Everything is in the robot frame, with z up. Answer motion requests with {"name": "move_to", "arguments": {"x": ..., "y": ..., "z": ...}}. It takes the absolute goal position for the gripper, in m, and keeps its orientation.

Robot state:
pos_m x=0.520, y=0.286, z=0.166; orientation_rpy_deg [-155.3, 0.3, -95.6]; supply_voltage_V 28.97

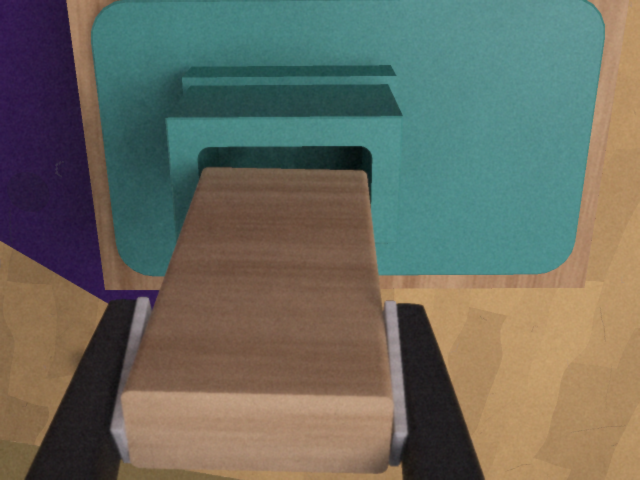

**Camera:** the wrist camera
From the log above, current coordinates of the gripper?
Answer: x=0.520, y=0.286, z=0.166
